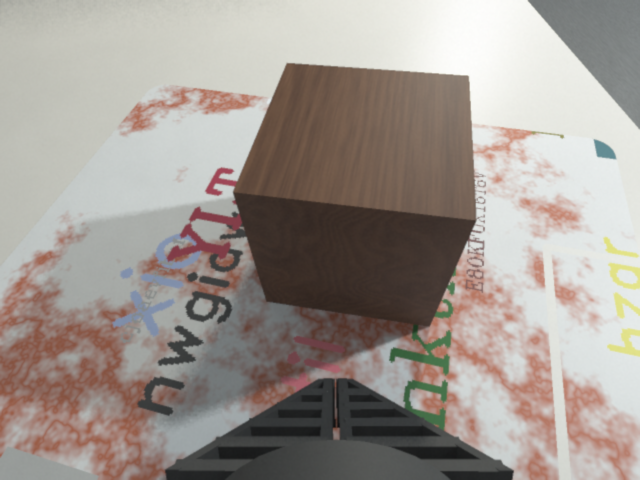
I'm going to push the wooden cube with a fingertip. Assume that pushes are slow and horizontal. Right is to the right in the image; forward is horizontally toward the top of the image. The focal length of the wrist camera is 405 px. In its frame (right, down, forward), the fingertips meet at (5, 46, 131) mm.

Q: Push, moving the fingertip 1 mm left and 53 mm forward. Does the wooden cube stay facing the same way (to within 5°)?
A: No.
